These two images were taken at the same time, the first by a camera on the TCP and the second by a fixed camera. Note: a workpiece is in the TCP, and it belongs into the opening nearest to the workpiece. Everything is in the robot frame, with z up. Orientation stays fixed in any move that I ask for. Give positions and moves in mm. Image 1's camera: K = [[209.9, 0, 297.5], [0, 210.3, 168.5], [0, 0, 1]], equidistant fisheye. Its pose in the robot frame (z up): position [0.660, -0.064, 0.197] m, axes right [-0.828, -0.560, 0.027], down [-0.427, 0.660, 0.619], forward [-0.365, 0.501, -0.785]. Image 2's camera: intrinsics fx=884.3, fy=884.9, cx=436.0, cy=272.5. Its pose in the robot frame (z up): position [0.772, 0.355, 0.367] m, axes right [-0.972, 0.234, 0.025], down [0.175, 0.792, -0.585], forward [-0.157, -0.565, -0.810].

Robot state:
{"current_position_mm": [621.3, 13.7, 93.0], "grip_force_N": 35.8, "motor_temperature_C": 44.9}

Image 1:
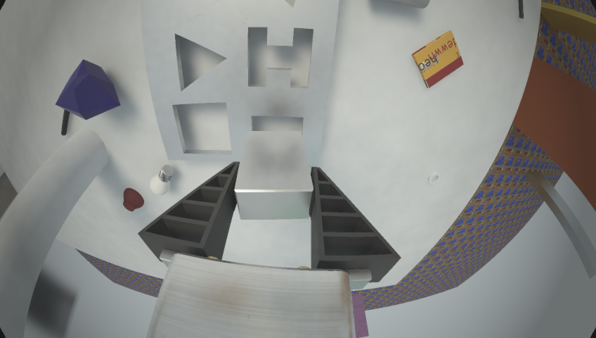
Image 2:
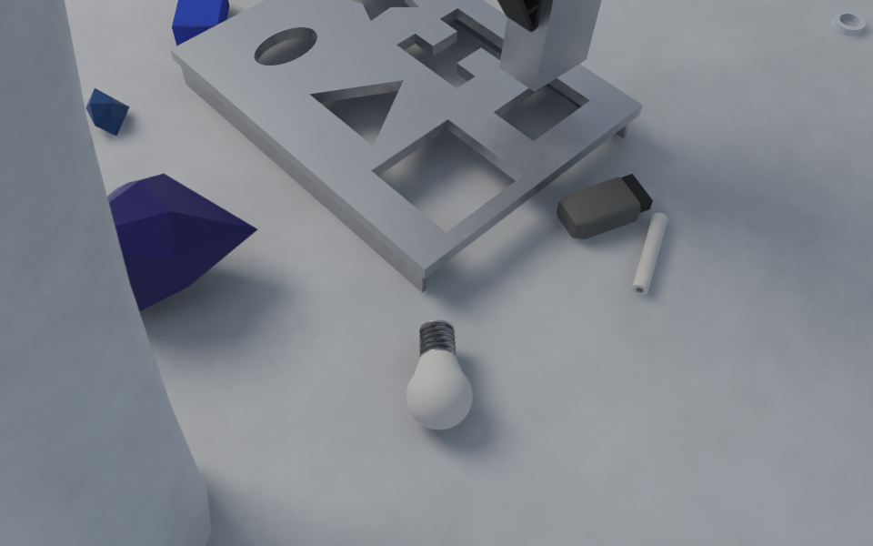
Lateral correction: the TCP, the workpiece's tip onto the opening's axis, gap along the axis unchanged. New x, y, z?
[618.8, 15.8, 93.0]
